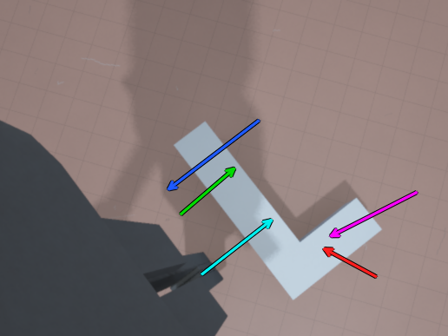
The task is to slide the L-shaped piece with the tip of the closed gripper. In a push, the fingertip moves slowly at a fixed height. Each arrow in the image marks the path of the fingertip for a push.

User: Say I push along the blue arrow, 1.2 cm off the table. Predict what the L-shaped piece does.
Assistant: It slides, and turns counterclockwise by about 35° (seen from above).
